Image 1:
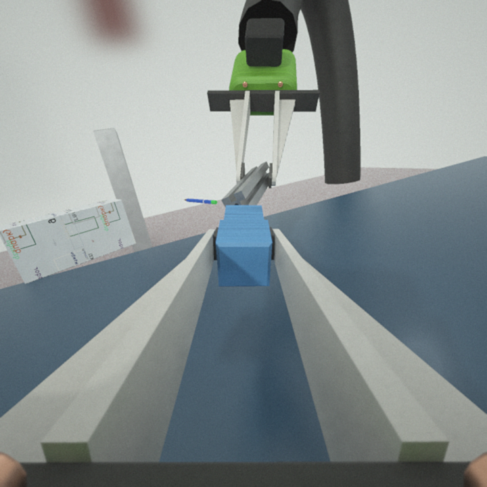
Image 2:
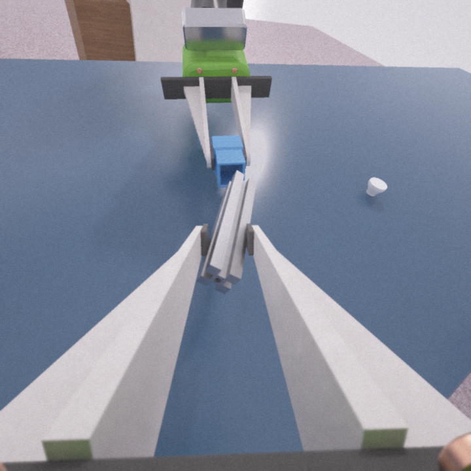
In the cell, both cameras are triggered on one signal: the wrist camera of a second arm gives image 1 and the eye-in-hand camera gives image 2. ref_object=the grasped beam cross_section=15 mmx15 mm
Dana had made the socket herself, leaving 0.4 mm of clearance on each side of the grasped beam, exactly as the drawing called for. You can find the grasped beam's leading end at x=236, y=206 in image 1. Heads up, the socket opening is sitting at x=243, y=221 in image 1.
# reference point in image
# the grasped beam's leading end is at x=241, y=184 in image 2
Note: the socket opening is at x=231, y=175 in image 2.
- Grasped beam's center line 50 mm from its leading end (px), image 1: x=255, y=182
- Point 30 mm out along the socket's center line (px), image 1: x=243, y=201
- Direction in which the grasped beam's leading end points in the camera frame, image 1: [-0.27, 0.49, -0.83]
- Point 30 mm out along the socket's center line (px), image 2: x=236, y=199
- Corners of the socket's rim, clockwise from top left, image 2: x=220, y=165, x=242, y=164, x=242, y=184, x=220, y=185
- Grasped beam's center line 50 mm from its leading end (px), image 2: x=228, y=235
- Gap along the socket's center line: 16 mm
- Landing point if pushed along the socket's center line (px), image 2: x=237, y=172
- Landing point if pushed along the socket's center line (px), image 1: x=236, y=217
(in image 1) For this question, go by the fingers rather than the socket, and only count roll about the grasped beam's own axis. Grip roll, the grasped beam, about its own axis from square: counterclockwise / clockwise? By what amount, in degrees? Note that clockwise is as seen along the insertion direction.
Clockwise, 29 deg
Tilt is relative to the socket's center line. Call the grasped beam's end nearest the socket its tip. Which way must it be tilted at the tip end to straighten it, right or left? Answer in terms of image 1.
right
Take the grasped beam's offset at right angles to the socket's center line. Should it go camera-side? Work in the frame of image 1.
No.
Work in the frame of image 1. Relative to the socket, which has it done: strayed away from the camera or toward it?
toward
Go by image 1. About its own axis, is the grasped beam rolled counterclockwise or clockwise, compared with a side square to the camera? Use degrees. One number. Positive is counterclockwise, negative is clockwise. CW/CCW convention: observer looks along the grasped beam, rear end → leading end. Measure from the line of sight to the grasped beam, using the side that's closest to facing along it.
25
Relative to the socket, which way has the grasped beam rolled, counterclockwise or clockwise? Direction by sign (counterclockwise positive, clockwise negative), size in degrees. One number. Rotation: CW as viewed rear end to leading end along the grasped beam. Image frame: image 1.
-29
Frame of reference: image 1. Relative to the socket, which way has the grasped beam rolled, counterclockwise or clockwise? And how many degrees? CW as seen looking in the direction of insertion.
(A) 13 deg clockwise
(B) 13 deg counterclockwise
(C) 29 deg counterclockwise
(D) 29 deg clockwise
D
